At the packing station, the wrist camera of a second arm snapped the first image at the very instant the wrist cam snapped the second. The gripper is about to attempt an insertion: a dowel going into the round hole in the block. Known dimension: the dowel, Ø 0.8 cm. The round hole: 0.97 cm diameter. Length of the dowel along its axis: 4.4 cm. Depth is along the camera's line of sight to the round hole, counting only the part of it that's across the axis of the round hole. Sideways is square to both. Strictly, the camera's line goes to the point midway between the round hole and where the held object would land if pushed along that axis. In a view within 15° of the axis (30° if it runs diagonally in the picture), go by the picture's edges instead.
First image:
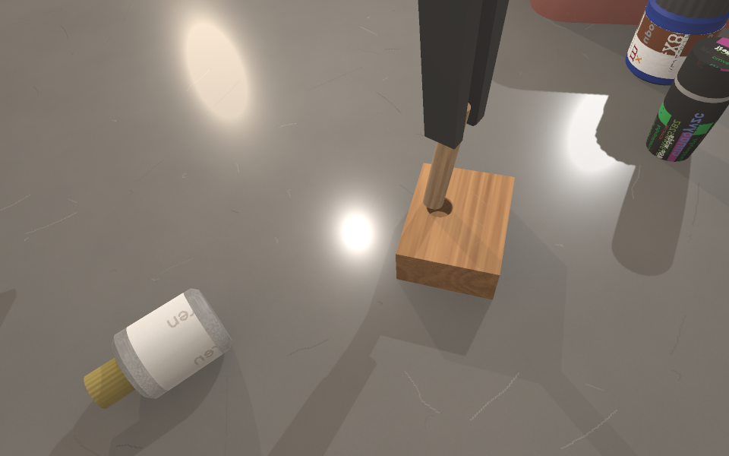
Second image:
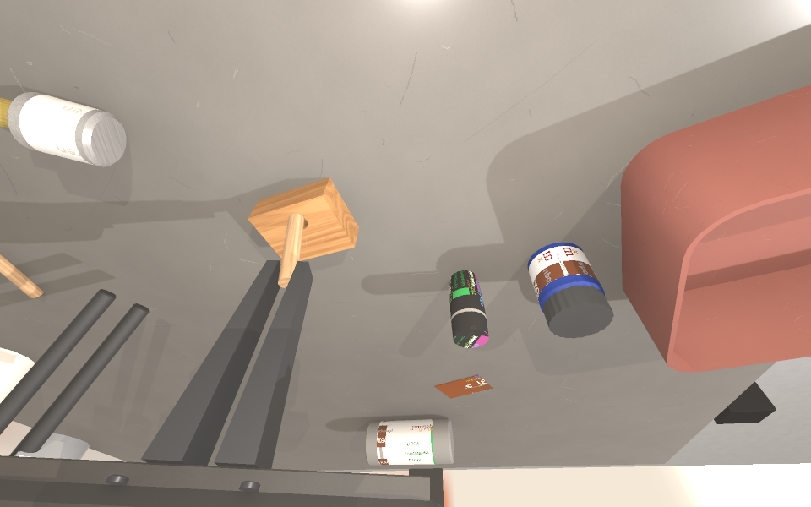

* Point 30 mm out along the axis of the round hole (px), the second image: (280, 261)
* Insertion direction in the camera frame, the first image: [0.08, 0.60, 0.80]
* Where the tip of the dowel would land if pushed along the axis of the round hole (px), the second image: (296, 218)
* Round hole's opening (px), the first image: (439, 206)
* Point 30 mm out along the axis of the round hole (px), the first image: (444, 150)
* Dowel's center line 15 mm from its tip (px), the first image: (440, 172)

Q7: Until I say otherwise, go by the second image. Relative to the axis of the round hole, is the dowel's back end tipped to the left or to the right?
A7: Right

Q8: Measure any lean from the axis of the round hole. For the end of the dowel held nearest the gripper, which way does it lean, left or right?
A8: right

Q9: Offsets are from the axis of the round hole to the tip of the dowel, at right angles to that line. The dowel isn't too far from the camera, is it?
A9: No, it isn't.

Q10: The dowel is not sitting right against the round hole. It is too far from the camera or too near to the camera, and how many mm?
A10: Too near to the camera, by 2.6 mm.
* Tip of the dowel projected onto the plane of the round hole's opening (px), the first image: (432, 203)
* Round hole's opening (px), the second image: (298, 222)
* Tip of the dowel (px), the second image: (296, 219)
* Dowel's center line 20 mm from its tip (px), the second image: (292, 245)
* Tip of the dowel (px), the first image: (432, 201)
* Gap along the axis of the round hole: 0.9 mm

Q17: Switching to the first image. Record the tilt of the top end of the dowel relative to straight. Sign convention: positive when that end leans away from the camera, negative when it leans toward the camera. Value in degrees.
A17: 7°

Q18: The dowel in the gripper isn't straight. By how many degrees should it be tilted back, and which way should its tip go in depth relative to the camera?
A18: 7°, tip away from the camera
